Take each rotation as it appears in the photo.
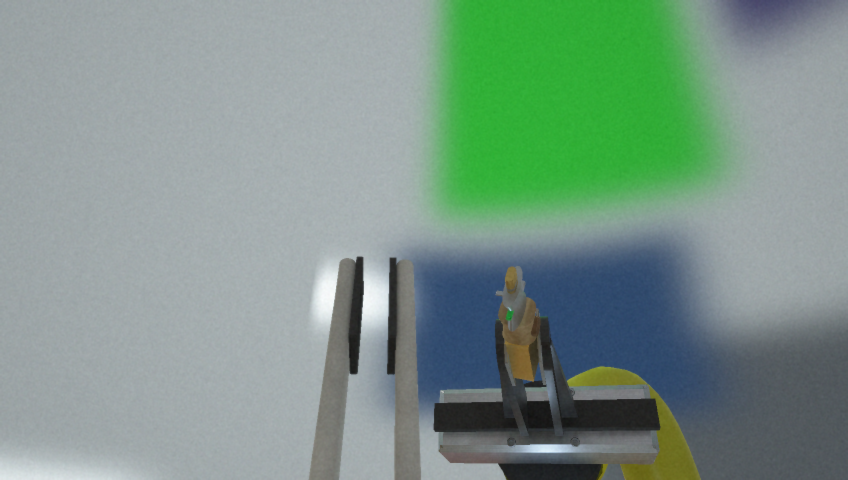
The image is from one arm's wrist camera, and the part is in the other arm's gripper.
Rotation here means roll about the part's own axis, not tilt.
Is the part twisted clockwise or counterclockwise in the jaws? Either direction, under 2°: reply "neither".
Clockwise
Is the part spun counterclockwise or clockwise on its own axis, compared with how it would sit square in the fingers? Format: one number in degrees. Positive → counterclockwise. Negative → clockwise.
-14
